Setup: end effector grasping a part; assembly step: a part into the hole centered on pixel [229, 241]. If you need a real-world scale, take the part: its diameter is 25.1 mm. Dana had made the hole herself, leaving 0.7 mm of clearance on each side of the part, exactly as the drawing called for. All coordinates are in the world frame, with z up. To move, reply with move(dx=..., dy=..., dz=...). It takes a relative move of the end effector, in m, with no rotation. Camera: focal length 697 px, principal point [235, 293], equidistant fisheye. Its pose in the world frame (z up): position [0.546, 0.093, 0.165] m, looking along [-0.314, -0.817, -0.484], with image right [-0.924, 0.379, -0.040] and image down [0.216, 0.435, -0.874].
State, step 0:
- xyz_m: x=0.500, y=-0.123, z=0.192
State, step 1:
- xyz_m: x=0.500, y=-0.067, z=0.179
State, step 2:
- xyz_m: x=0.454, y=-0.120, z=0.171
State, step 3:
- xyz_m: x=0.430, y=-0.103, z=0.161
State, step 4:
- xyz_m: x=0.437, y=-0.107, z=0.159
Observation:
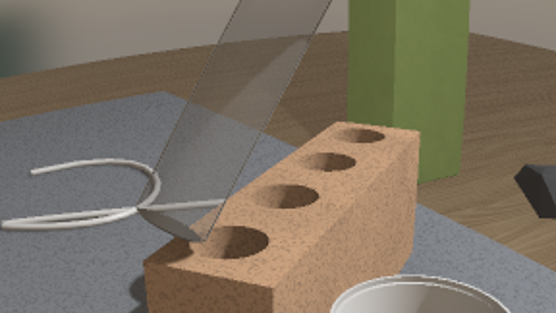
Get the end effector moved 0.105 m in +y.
move(dx=0.000, dy=0.105, dz=0.000)
